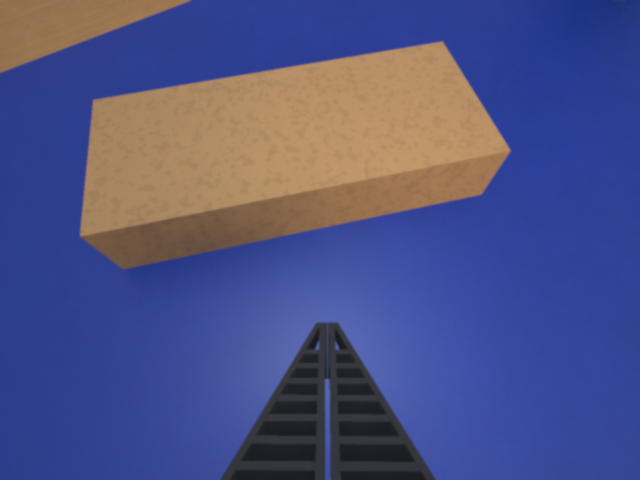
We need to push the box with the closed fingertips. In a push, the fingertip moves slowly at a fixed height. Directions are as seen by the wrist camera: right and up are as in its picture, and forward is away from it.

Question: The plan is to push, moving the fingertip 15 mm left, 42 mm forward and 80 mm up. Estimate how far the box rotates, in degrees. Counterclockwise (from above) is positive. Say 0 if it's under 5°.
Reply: 0
